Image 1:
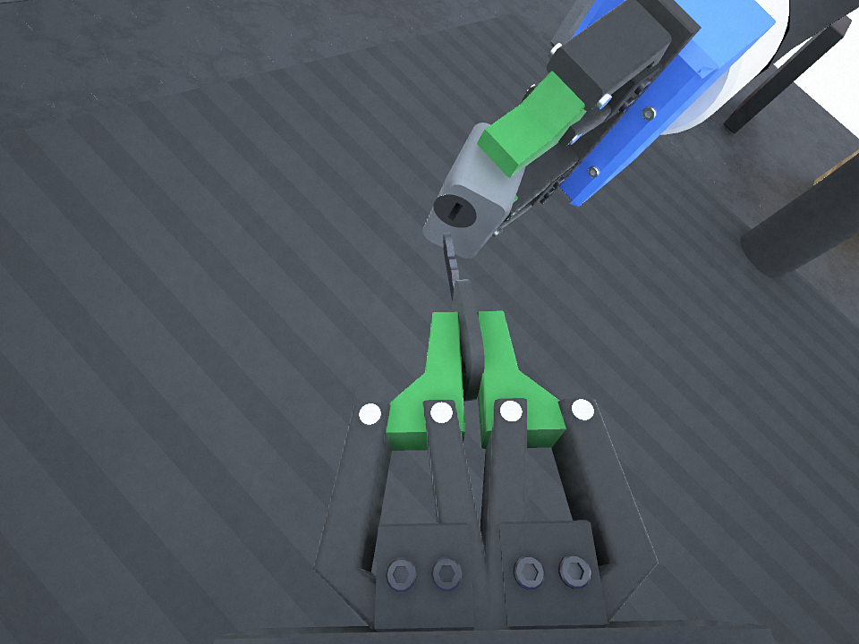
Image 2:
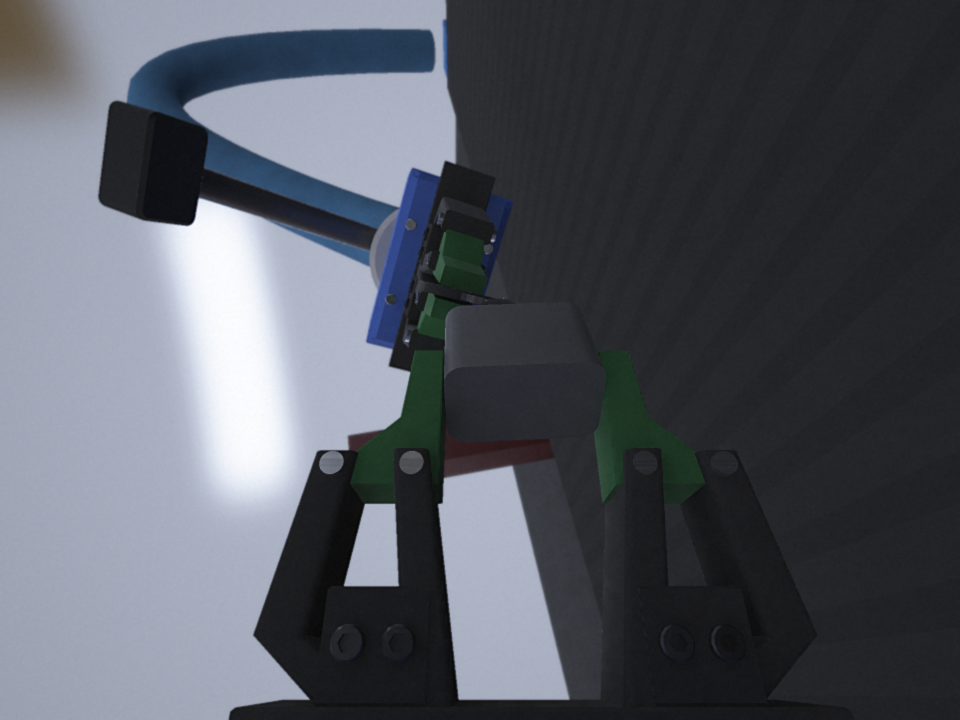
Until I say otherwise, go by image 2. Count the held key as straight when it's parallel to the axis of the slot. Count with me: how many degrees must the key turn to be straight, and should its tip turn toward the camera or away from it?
22 degrees, away from the camera.

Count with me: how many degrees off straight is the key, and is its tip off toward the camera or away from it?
22 degrees, toward the camera.

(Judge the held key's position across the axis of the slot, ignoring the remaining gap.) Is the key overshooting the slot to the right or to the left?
left

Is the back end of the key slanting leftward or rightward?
It slants leftward.

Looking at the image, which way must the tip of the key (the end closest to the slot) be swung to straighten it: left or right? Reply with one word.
left

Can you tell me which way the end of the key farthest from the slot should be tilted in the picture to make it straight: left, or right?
Right
